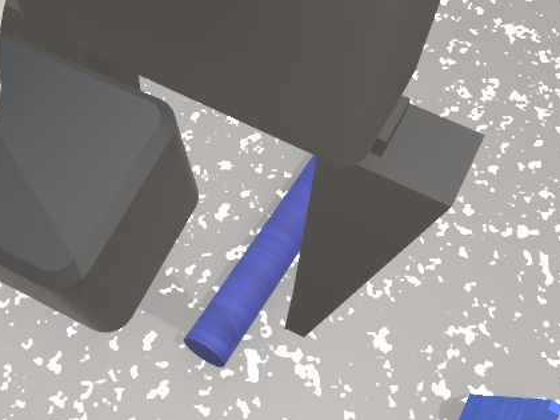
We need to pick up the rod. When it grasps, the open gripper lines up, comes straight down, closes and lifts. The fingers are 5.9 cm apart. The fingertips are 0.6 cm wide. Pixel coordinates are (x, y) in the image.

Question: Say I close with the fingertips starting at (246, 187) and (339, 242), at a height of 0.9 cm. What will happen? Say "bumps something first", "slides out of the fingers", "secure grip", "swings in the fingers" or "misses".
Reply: secure grip
